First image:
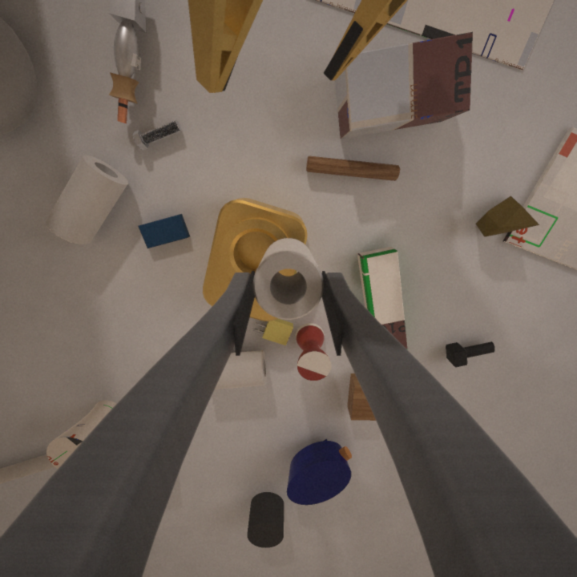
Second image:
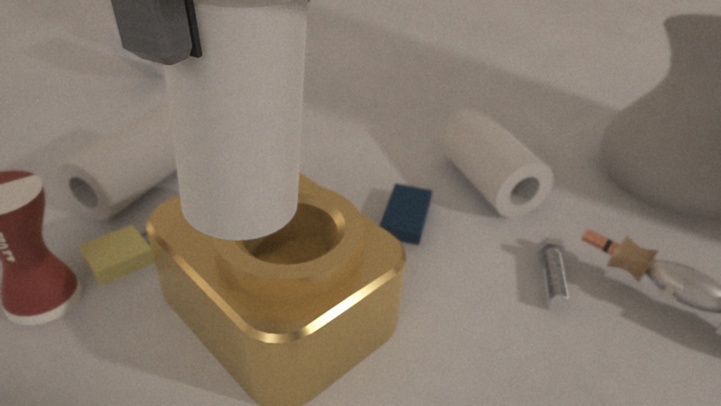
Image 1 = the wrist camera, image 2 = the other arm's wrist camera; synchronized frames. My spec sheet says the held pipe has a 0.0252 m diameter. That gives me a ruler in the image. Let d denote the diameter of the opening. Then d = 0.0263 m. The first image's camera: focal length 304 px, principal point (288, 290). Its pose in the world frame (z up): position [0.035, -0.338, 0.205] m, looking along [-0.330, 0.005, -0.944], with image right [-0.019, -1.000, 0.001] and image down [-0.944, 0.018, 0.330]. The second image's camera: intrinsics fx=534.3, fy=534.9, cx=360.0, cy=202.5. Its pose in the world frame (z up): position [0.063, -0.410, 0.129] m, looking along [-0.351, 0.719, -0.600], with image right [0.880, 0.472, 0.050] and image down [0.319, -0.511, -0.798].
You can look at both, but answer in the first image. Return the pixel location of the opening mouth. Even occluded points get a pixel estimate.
(256, 255)
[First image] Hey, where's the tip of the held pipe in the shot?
(288, 263)
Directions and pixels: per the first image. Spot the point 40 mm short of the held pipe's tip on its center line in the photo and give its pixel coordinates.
(288, 282)
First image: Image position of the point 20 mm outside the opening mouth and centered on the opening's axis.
(252, 264)
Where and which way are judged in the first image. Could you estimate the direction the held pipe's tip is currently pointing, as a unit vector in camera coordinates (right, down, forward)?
[0.00, -0.26, 0.97]
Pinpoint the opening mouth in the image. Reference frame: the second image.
(289, 225)
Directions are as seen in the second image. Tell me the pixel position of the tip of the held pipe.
(240, 201)
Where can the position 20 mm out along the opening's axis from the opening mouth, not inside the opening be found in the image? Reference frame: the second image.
(286, 162)
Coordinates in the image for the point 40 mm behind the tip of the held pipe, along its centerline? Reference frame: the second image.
(234, 25)
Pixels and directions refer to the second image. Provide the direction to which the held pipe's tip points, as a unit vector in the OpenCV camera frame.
[-0.11, 0.77, 0.63]
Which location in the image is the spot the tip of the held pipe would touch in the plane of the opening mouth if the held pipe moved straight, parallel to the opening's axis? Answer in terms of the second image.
(247, 265)
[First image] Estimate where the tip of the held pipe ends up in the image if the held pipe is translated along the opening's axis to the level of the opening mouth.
(288, 254)
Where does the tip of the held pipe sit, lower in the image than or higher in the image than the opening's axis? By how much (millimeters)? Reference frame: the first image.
higher, 0.3 mm
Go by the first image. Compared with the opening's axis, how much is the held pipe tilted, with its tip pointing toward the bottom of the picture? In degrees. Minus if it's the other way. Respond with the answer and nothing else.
4
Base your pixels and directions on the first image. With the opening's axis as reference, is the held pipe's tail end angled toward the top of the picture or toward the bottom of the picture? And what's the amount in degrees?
up, 4°
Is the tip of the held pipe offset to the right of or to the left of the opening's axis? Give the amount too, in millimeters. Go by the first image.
right, 18.0 mm
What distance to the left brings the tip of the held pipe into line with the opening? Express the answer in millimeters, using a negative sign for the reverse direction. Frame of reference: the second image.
-11.3
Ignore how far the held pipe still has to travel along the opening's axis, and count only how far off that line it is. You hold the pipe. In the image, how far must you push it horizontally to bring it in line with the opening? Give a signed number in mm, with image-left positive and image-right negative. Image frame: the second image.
-11.3 mm
